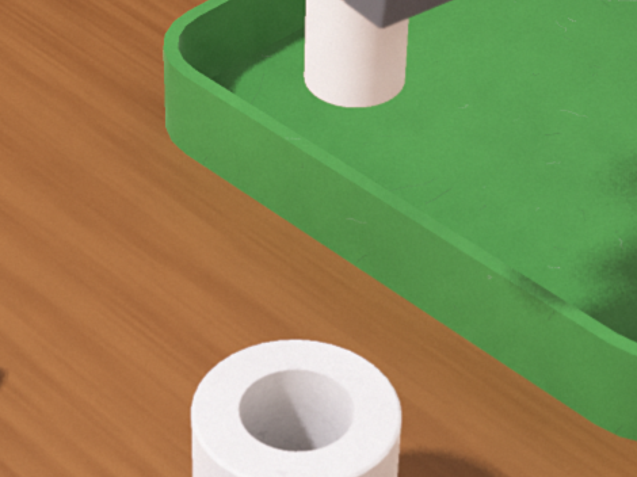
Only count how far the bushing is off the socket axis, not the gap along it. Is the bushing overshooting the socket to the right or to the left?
right

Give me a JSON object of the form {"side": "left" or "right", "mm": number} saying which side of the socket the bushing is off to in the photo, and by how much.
{"side": "right", "mm": 6.1}

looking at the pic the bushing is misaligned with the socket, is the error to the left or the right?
to the right

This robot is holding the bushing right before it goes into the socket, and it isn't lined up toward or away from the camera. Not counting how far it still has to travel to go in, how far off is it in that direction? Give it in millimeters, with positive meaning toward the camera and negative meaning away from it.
-28.2 mm

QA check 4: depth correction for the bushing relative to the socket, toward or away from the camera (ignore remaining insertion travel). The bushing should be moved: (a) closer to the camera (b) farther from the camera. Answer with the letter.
a
